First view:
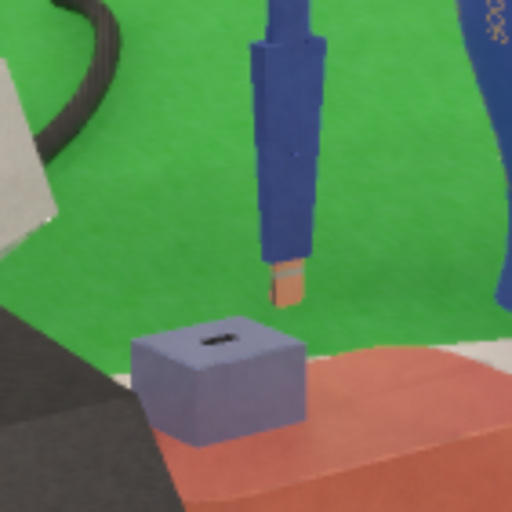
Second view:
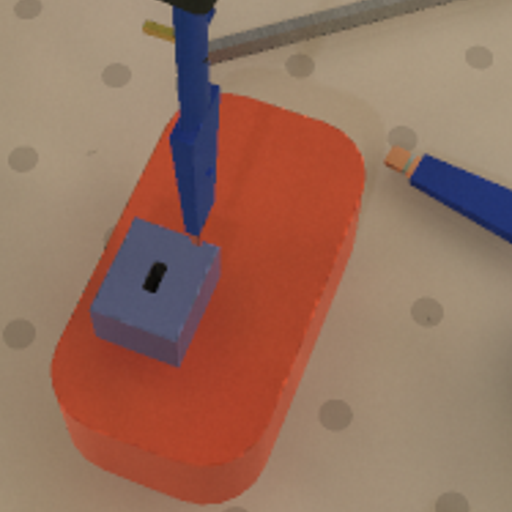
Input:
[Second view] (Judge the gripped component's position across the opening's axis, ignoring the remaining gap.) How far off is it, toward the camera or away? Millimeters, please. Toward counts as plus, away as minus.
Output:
-4.0 mm
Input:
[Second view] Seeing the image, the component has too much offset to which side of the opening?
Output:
The right
